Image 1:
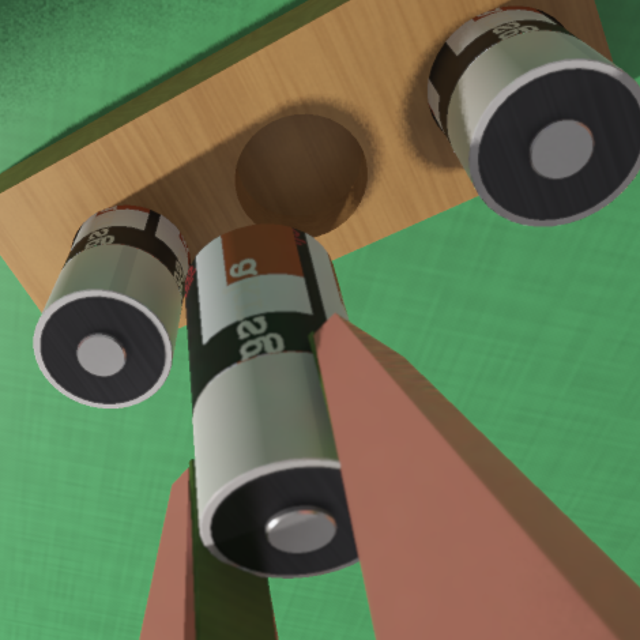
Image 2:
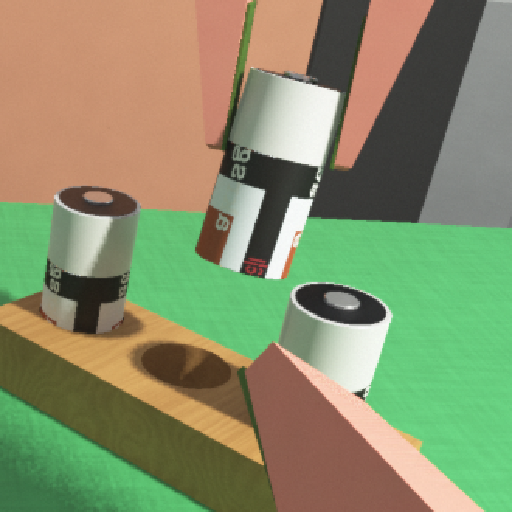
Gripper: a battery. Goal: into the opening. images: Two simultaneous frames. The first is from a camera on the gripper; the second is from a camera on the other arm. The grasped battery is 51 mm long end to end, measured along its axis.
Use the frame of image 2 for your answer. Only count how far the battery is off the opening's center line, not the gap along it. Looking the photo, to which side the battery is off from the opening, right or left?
Right
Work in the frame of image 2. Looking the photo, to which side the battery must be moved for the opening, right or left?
Left
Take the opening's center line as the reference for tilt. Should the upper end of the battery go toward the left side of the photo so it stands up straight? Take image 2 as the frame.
Yes
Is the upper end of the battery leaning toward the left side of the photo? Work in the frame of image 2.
No
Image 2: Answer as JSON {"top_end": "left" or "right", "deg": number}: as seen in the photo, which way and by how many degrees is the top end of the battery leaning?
{"top_end": "right", "deg": 5}
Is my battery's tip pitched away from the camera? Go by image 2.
No.
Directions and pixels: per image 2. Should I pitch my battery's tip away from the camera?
Yes.
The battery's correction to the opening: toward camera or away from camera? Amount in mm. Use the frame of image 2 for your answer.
Away from camera, 3.8 mm.
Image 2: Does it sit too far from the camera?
No.
